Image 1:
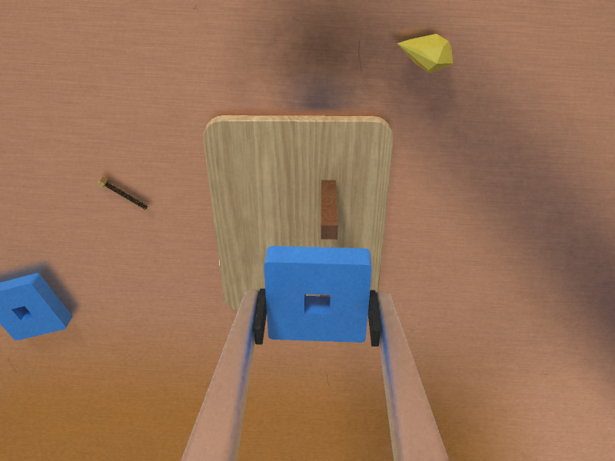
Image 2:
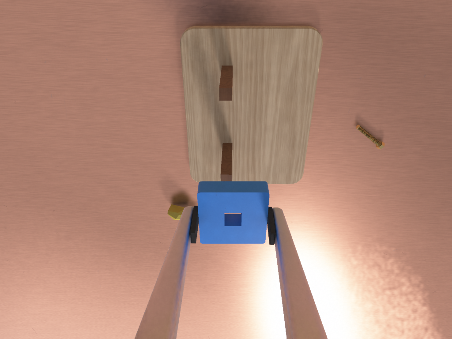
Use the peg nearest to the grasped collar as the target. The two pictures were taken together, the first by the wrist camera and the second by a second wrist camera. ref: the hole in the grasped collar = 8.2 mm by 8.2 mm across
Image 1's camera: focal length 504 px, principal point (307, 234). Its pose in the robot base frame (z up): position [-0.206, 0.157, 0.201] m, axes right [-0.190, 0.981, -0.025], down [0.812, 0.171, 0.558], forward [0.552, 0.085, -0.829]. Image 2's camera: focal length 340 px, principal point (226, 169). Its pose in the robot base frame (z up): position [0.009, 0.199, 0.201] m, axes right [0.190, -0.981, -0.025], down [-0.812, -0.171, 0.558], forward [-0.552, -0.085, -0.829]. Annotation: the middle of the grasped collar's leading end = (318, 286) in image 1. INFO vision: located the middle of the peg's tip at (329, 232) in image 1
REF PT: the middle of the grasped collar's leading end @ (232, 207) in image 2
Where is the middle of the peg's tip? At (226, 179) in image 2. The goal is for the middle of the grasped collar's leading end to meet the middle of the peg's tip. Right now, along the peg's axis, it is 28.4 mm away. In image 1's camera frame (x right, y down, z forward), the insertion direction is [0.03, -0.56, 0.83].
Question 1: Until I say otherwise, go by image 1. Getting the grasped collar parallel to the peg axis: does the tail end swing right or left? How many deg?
right, 1.4 degrees
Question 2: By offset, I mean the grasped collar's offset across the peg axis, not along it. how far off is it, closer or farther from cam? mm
farther, 3 mm
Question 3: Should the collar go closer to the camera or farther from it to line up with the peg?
Closer
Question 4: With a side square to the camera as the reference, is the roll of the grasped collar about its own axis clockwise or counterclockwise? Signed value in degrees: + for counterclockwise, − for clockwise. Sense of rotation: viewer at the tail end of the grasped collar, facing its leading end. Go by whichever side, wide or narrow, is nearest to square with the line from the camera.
1.6
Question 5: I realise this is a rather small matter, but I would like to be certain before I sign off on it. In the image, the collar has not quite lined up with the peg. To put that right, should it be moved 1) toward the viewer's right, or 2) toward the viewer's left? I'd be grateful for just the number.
1
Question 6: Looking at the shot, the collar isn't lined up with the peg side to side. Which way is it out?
Left
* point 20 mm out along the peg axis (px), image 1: (329, 264)
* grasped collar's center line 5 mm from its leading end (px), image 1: (317, 296)
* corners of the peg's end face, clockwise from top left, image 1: (321, 225), (338, 225), (337, 239), (320, 239)
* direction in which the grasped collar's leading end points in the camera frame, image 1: [0.05, -0.56, 0.83]
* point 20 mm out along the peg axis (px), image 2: (225, 201)
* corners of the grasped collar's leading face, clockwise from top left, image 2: (198, 180), (267, 180), (263, 231), (201, 231)
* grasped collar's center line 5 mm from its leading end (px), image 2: (232, 214)
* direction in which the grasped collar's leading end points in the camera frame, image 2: [0.00, -0.56, 0.83]
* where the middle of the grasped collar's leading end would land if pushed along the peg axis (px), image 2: (233, 175)
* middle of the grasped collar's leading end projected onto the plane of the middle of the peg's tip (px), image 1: (318, 238)
